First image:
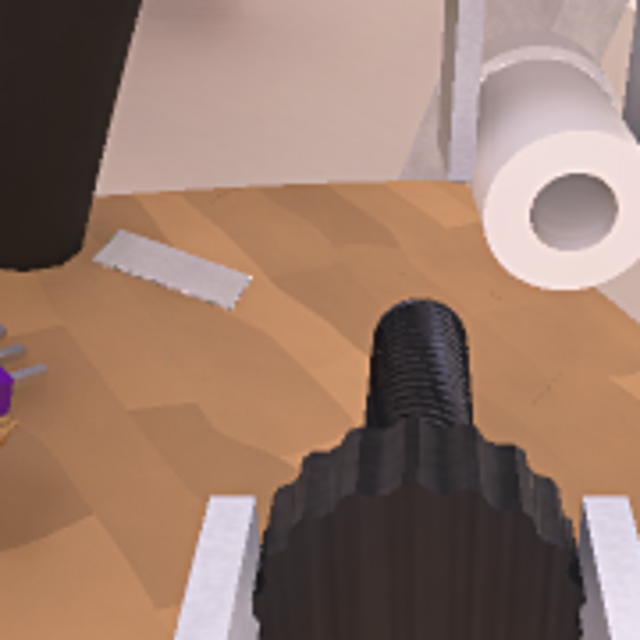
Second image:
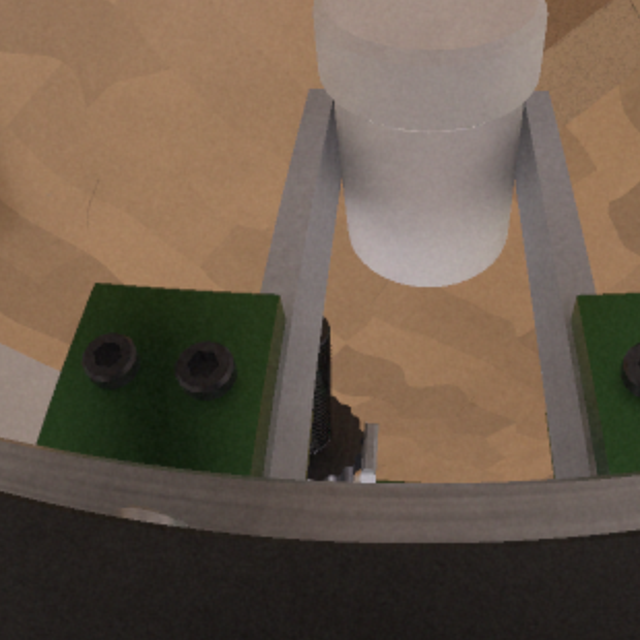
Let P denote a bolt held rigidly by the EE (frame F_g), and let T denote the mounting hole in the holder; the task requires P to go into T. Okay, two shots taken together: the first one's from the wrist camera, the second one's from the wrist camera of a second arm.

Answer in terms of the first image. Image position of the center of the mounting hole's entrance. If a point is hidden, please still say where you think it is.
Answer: (574, 213)
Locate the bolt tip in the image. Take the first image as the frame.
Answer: (420, 338)
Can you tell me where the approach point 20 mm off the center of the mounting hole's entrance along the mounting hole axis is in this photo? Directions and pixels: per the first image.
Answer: (610, 292)
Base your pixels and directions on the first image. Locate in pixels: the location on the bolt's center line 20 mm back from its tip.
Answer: (419, 437)
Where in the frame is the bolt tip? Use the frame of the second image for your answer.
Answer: (303, 327)
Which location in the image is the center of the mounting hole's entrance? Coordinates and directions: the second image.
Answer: (428, 223)
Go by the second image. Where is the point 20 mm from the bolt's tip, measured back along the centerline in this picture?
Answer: (306, 391)
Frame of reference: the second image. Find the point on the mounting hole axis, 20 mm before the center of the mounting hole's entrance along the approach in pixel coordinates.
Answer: (428, 304)
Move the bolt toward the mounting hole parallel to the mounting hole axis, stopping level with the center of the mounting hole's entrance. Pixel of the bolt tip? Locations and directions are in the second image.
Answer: (277, 219)
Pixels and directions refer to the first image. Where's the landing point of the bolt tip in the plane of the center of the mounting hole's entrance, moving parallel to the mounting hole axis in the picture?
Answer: (398, 216)
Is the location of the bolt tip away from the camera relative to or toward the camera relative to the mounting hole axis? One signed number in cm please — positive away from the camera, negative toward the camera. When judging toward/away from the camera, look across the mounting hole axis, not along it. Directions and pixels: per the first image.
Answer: -0.7
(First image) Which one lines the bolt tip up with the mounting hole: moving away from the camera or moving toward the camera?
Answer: away
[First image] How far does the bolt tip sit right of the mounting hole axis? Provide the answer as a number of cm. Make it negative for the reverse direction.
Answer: -2.1
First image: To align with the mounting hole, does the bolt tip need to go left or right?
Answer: right
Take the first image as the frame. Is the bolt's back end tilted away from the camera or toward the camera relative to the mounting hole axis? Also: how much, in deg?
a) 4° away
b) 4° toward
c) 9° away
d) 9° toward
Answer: d
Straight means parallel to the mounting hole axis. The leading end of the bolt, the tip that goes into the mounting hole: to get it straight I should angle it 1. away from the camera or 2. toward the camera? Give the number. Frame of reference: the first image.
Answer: 2
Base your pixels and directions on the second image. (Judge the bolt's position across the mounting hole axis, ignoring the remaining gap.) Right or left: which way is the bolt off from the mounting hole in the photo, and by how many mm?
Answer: Left, 22 mm
